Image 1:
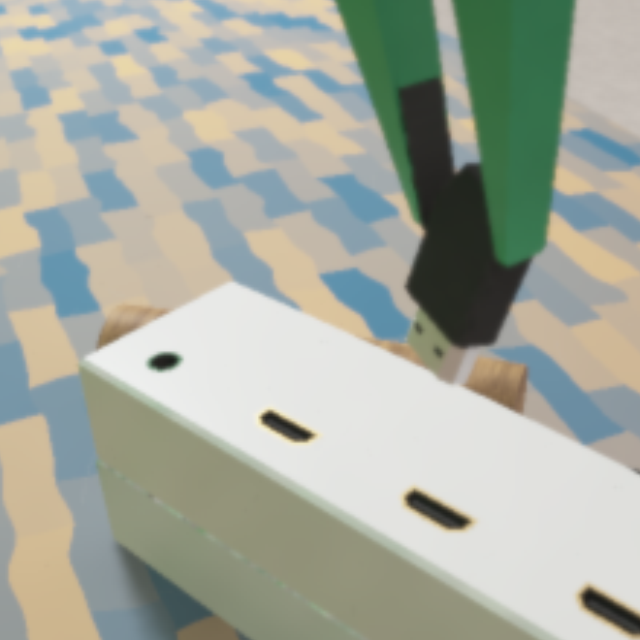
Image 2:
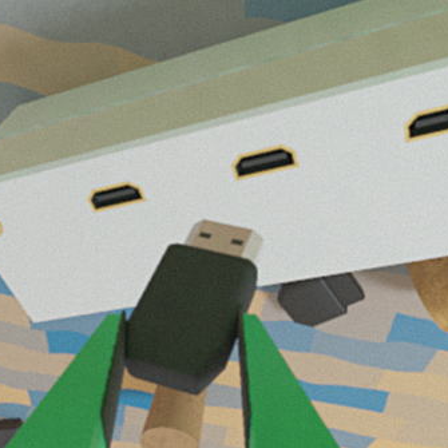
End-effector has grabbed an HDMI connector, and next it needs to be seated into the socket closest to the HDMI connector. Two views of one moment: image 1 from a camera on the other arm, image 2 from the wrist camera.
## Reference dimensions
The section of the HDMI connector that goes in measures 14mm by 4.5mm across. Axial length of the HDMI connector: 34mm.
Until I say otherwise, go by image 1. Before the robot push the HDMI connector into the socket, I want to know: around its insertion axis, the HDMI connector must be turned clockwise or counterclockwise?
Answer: Counterclockwise
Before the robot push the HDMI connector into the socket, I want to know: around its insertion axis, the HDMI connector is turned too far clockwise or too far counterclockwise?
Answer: Too far clockwise
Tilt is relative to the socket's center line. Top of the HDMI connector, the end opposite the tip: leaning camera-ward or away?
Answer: Camera-ward
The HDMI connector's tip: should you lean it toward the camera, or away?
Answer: toward
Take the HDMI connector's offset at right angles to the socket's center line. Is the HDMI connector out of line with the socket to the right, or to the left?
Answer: left
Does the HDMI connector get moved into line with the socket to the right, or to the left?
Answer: right
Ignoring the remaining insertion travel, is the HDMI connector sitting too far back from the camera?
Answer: No.
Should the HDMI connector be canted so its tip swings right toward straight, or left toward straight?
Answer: Right
